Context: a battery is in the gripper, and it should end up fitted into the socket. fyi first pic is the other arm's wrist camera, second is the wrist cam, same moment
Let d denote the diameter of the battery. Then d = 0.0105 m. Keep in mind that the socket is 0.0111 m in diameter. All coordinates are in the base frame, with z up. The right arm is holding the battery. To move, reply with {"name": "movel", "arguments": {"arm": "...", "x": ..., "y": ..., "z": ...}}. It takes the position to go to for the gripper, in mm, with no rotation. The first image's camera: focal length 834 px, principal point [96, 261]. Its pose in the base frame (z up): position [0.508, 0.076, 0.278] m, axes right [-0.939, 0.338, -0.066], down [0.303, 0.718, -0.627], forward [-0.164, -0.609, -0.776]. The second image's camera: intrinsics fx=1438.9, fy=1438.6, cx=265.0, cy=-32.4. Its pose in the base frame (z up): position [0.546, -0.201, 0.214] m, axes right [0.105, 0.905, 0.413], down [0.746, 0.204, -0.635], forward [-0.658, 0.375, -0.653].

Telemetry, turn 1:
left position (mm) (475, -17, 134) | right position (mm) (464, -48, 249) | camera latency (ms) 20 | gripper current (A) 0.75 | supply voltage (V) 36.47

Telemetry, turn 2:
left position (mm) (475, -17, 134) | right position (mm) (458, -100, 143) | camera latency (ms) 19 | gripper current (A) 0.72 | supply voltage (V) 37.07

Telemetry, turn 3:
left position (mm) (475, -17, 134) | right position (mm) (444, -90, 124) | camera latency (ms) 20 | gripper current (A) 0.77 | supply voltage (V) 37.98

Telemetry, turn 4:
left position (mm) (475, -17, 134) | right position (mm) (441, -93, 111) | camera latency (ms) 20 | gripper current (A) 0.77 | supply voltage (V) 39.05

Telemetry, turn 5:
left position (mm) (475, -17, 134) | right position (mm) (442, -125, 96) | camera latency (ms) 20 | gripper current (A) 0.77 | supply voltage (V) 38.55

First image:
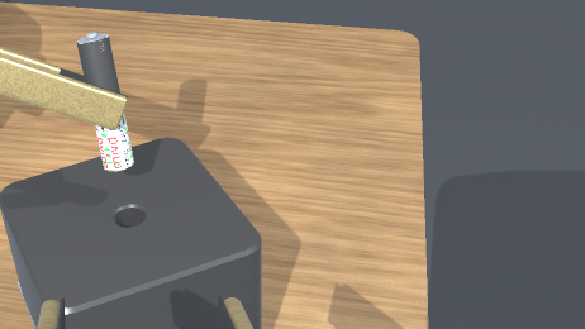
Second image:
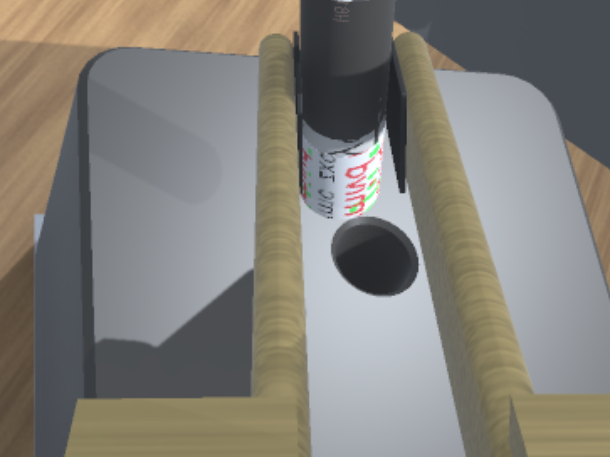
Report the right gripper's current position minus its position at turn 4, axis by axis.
(1, -32, -15)

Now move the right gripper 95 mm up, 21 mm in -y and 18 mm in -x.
{"name": "movel", "arguments": {"arm": "right", "x": 424, "y": -146, "z": 191}}
